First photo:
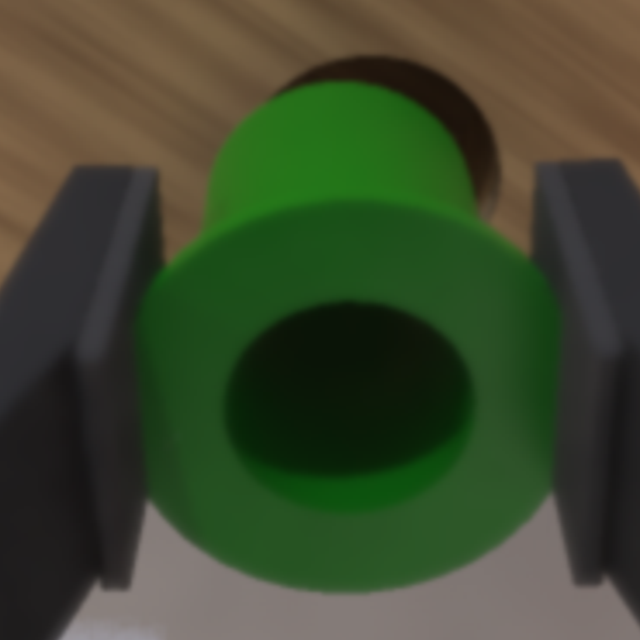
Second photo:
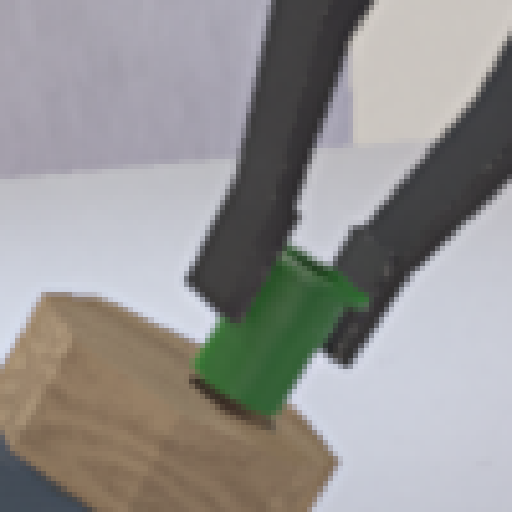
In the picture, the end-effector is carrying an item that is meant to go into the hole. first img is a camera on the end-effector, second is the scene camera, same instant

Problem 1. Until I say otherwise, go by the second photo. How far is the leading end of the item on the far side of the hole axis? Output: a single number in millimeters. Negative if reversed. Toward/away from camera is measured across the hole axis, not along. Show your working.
The second photo: leading end at (235, 389), hole at (234, 404)
The first photo: leading end at (339, 208), hole at (370, 180)
Let g be the gap along the axis, d the offset away from the second photo's camera, and s the offset to the right in the second photo
s ≈ -1.5 mm
In the second photo it looks 3.1 mm out along the axis: 0.98 g + 0.21 d = 3.1
In the first photo it looks 2.3 mm out along the axis: 0.4 g - 0.68 d + 0.62 s = 2.3
Solving: g = 3.7 mm, d = -2.6 mm
So: -2.6
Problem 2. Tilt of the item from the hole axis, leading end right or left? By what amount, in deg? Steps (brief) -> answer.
Leading end at (235, 389)
30 mm back along its center line: (302, 277)
If it were straight, that would be at (300, 276)
The difference has a component of 2.3 px right
At about 4.46 px/mm, that's 2.3 / 4.46 = 0.5 mm
Its rear end leans asin(0.5 / 30) = 1° that way, so its leading end points left
So: 1° left
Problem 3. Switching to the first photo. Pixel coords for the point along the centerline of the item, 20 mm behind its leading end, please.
(344, 316)
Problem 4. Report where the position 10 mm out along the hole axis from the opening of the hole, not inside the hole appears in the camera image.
(372, 227)
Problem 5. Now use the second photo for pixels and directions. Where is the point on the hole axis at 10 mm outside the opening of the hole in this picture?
(255, 367)
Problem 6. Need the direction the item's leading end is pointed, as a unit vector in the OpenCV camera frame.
[-0.53, 0.81, 0.24]
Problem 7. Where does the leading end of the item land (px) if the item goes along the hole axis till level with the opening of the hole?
(227, 402)
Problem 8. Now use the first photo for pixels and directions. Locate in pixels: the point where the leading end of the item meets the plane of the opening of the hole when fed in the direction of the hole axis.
(339, 191)
